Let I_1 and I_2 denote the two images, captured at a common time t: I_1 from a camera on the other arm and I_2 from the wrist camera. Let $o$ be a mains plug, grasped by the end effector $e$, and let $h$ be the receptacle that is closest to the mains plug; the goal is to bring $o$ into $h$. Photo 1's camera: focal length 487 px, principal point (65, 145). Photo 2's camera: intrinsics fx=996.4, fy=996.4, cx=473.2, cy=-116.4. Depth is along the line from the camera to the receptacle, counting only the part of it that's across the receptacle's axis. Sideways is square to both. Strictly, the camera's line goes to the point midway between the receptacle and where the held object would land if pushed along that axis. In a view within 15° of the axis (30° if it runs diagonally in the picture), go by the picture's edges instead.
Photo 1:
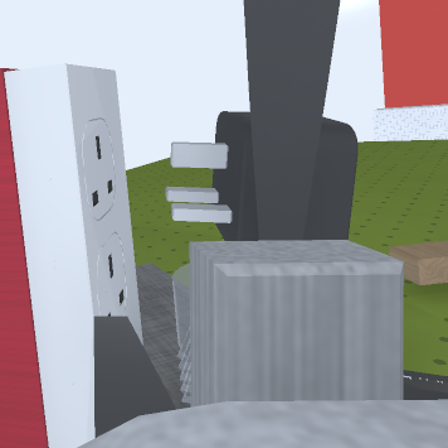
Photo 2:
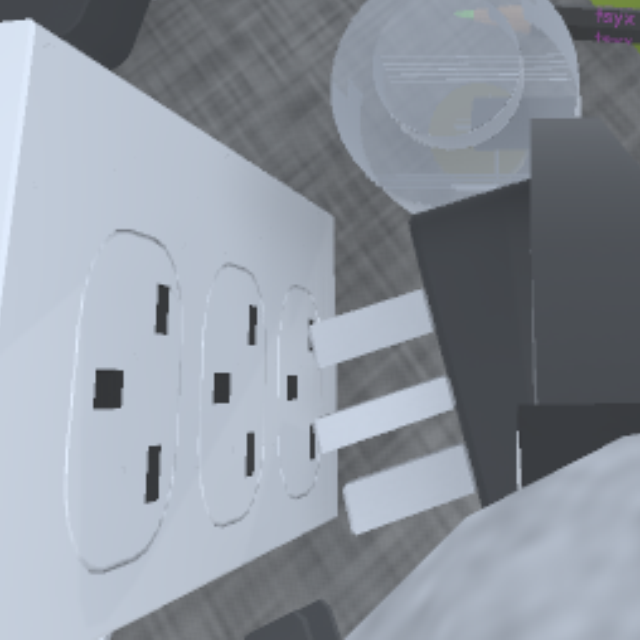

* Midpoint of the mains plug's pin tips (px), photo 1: (170, 175)
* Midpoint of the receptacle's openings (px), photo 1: (100, 167)
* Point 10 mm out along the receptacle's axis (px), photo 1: (126, 165)
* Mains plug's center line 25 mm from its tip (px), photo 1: (244, 178)
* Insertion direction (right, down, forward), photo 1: [-0.94, 0.08, 0.33]
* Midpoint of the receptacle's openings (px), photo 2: (131, 389)
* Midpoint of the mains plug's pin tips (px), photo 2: (323, 431)
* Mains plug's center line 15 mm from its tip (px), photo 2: (427, 395)
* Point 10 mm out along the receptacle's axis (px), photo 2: (200, 382)
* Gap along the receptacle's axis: 26.7 mm
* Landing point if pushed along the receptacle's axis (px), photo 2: (137, 447)
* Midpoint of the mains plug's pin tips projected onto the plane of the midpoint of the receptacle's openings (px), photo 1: (96, 179)

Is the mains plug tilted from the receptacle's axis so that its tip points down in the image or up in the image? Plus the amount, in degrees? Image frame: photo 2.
12 degrees down

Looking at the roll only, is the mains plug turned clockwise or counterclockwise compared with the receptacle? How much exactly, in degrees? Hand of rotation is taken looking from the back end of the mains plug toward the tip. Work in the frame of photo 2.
3 degrees counterclockwise

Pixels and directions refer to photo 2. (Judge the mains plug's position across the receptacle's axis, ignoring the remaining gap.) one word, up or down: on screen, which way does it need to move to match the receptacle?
up

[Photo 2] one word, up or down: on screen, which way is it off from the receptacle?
down

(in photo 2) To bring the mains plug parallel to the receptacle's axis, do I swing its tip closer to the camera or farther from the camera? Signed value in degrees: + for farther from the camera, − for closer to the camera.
+8

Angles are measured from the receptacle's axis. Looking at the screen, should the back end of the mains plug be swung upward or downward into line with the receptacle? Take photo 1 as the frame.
upward
